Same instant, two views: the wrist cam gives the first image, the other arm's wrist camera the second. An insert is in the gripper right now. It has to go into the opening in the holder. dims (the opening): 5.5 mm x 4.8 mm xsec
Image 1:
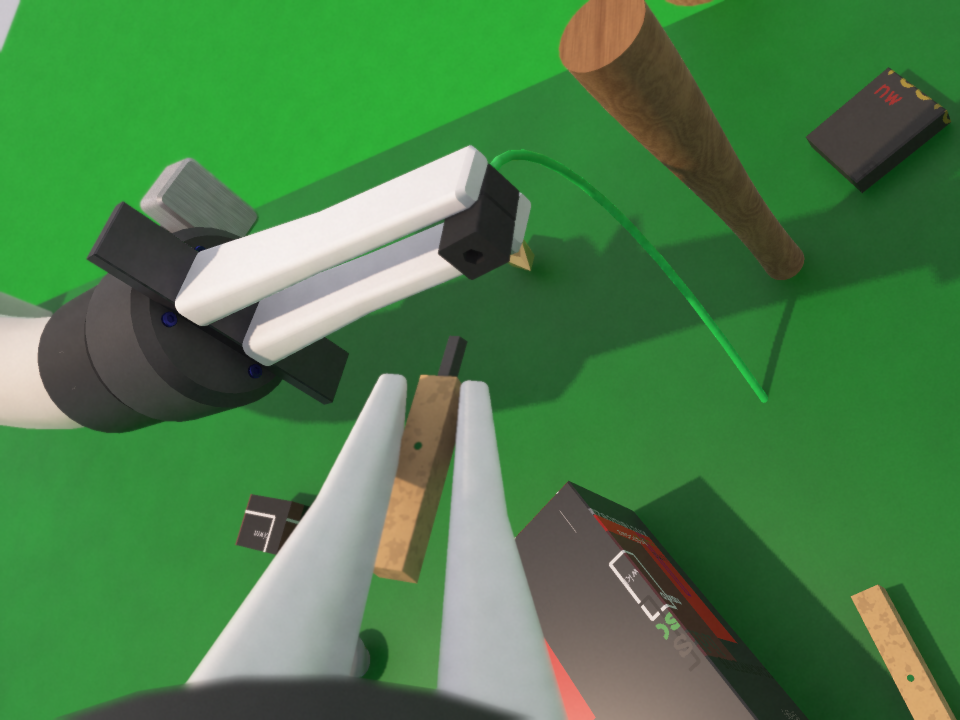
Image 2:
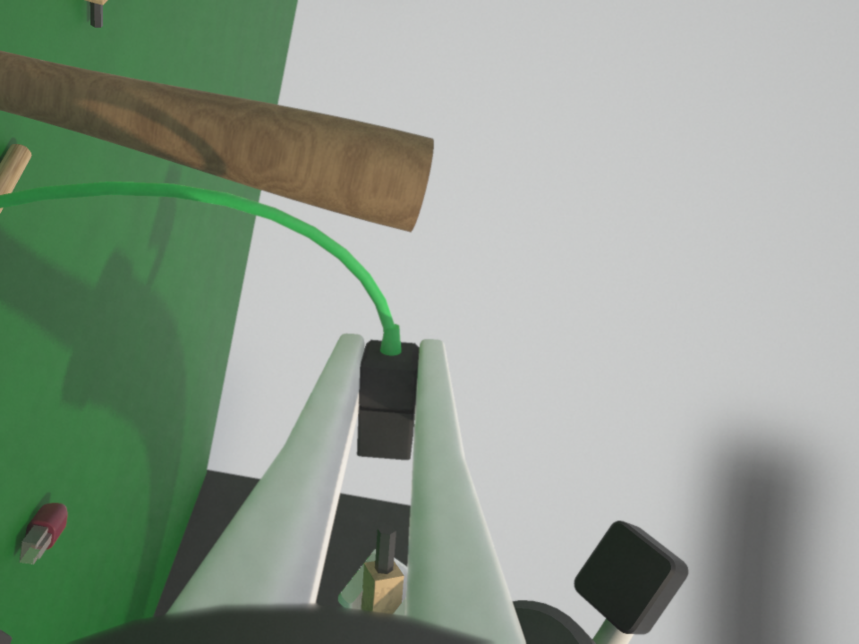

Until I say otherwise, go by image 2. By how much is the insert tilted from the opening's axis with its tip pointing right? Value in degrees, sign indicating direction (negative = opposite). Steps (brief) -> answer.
Tip at (386, 529)
20 mm back along its center line: (381, 600)
If it were straight, that would be at (383, 592)
The difference has a component of 1.5 px left
At about 3.89 px/mm, that's 1.5 / 3.89 = 0.4 mm
Its rear end leans asin(0.4 / 20) = 1° that way, so its tip points right
Final answer: 1
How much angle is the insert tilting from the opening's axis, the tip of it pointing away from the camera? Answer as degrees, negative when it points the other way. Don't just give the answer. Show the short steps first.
Tip at (386, 529)
20 mm back along its center line: (381, 600)
If it were straight, that would be at (383, 592)
The difference has a component of 8.5 px towards the camera
At about 2.81 px/mm, that's 8.5 / 2.81 = 3.0 mm
Its rear end leans asin(3.0 / 20) = 9° that way, so its tip points away from the camera
Final answer: 9
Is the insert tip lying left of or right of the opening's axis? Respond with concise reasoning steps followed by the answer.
Tip at (386, 529), opening at (386, 443)
Gap along the axis ≈ 25.8 mm
Pushed straight in, it lands at (391, 441)
Its miss has a component of 5.6 px right
Scale that way ≈ 4.24 px/mm
Offset = 5.6 / 4.24 = 1.3 mm
Final answer: right
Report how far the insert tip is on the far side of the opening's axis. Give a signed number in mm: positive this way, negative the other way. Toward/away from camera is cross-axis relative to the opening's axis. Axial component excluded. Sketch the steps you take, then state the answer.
Image 2: tip at (386, 529), opening at (386, 443)
Image 1: tip at (457, 340), opening at (473, 256)
Let g be the gap along the axis, d the offset away from image 2's camera, and s the offset to the right in image 2
s ≈ 1.3 mm
In image 2 it looks 21.3 mm out along the axis: 0.85 g - 0.53 d = 21.3
In image 1 it looks -0.2 mm across the axis (right is positive): 0.69 d - 0.72 s = -0.2
Solving: g = 25.7 mm, d = 1.1 mm
Final answer: 1.1
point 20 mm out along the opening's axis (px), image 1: (461, 324)
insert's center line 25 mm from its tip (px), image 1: (427, 444)
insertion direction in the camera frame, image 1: [0.13, -0.82, 0.57]
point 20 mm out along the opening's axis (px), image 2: (382, 513)
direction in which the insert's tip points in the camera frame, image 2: [0.08, -0.97, -0.23]
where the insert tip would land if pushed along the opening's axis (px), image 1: (473, 252)
